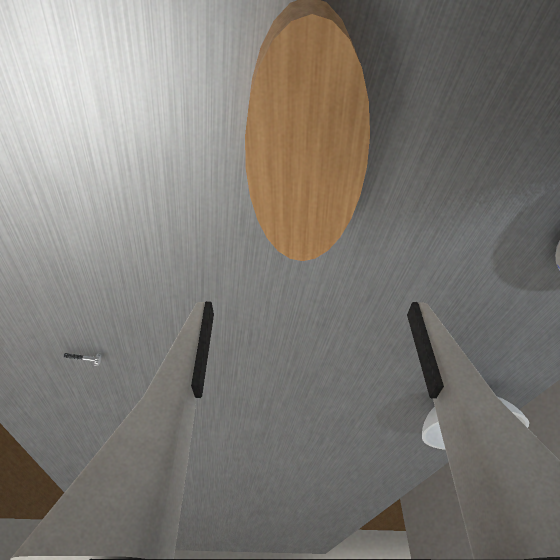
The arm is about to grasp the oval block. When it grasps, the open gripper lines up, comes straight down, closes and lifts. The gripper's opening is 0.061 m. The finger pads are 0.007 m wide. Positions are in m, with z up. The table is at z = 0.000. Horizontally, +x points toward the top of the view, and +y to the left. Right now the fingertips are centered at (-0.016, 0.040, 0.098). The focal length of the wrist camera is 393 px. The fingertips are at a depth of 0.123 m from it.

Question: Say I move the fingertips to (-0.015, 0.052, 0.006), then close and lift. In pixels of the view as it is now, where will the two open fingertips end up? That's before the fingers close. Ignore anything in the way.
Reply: (210, 153) and (340, 153)

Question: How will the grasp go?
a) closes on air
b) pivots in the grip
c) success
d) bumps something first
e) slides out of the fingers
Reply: d
